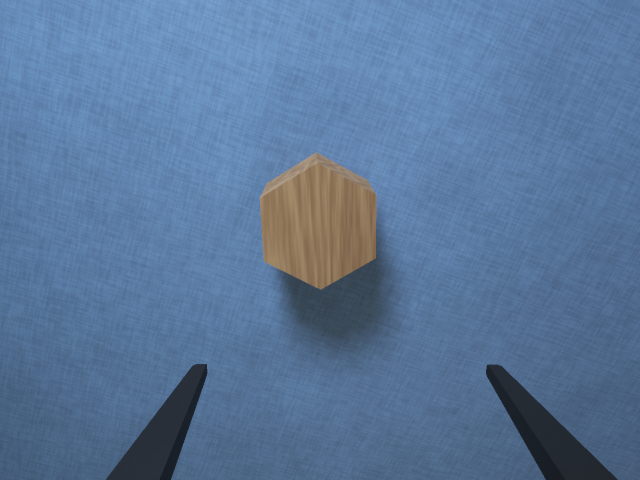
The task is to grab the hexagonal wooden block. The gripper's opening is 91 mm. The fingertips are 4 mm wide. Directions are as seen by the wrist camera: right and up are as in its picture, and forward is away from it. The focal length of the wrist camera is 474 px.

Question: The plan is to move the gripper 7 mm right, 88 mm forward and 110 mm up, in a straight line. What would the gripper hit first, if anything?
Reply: Nothing

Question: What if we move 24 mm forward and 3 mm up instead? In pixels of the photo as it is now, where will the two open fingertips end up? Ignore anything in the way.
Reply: [222, 342] and [463, 343]

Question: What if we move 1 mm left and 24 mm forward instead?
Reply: [218, 351] and [460, 351]
